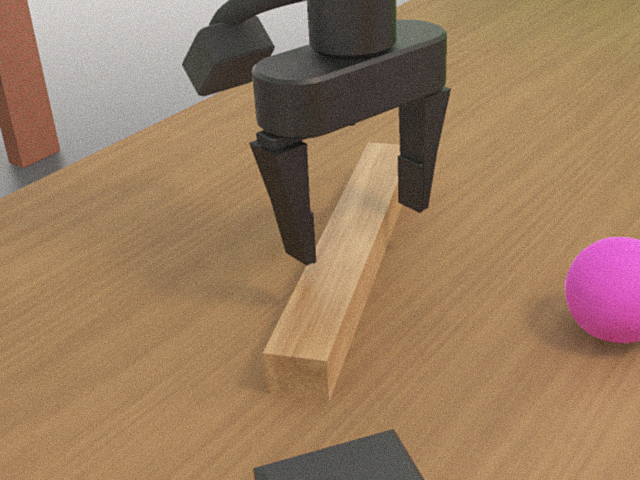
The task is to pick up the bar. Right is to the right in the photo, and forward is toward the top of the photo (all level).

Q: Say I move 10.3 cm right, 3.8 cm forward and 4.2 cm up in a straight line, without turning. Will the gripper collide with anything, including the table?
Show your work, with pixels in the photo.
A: Path of the gripper's tip: (359, 231) to (540, 123)
Height above the table: 3.1 cm to 7.2 cm
Nothing is in the way.
Answer: No
